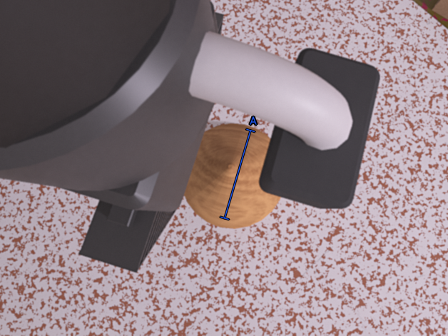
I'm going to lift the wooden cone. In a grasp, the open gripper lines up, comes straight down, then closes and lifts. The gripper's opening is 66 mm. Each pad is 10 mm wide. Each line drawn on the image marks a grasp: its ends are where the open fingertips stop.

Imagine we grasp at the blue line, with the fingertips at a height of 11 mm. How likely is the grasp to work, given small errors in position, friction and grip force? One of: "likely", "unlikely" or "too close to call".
unlikely
